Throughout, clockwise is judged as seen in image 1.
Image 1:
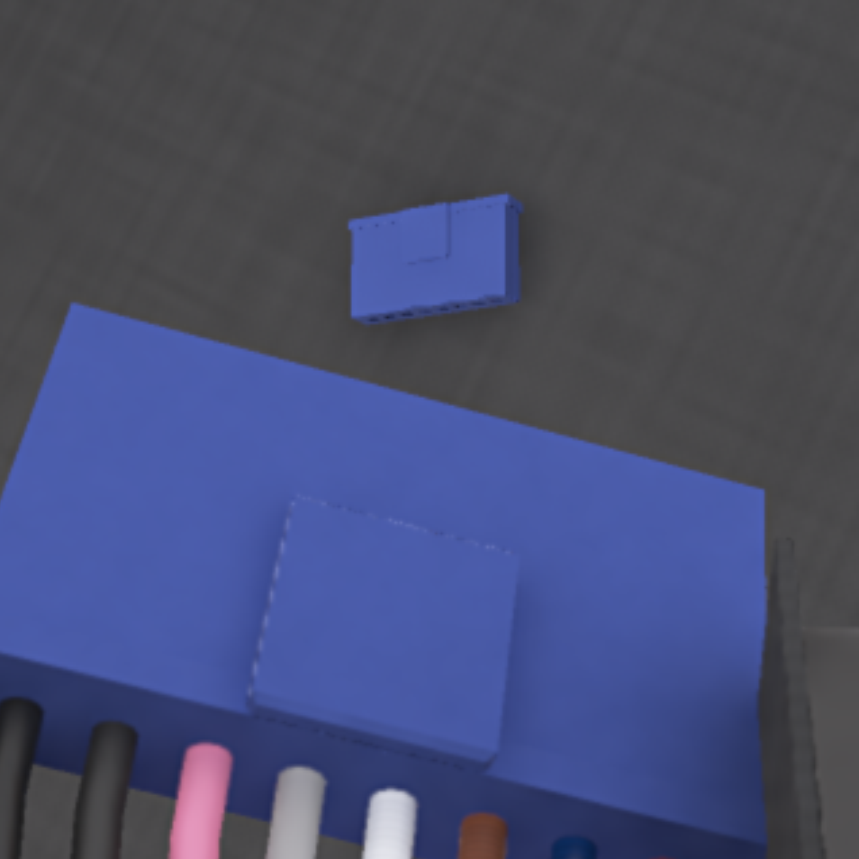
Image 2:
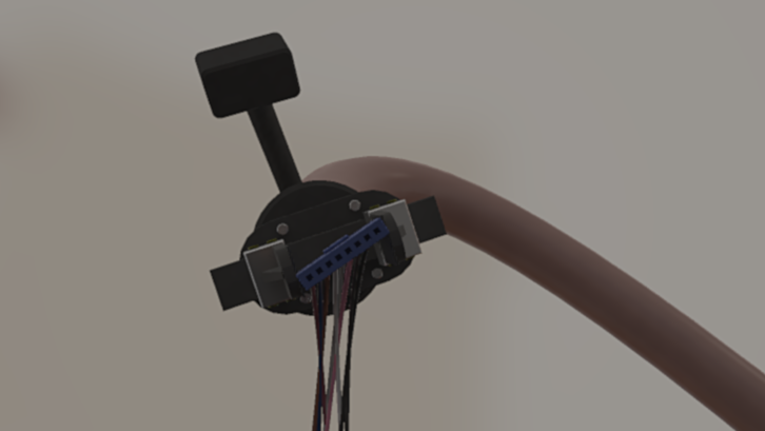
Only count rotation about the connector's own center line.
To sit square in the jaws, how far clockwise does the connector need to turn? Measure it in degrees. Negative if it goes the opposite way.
-16
